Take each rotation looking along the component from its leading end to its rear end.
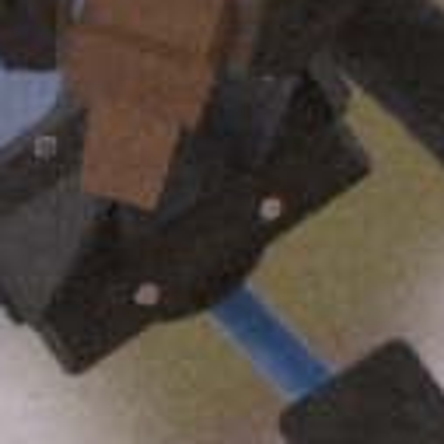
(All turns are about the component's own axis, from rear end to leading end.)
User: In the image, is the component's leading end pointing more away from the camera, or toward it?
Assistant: Away
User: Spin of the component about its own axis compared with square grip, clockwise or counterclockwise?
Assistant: Counterclockwise
